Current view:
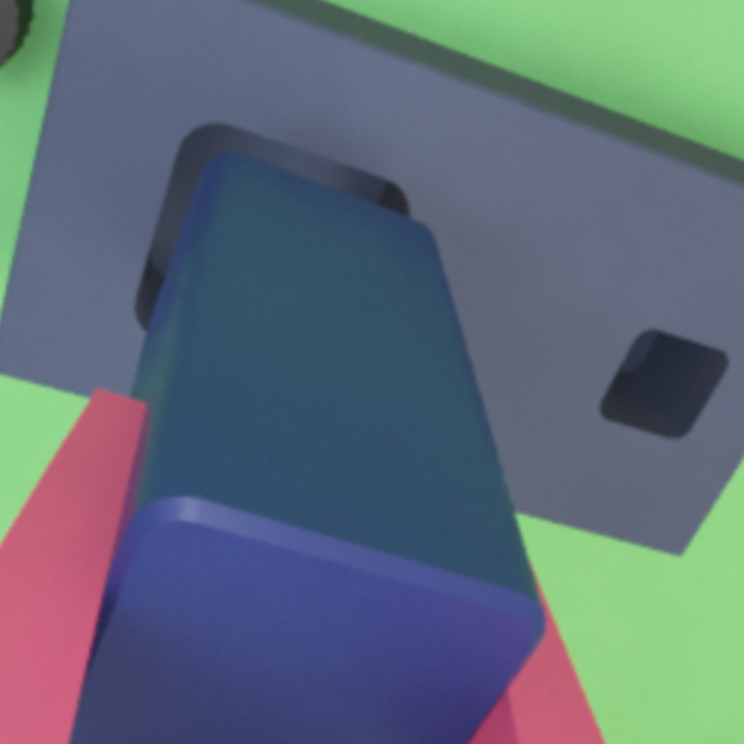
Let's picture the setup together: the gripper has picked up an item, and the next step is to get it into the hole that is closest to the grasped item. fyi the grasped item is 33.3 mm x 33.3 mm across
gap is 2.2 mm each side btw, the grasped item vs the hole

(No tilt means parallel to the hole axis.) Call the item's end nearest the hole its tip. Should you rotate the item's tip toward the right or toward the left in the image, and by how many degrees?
Toward the left, 2°
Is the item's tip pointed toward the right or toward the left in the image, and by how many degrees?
Toward the right, 2°
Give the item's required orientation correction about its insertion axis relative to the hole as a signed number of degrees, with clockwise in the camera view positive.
-2°
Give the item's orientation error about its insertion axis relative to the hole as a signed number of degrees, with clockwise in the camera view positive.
2°
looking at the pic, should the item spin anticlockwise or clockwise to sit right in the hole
anticlockwise
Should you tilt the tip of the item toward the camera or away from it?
away
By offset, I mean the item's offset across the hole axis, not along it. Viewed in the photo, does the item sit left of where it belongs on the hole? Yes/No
No
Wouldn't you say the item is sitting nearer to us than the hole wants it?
Yes
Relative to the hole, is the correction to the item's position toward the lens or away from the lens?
Away from the lens
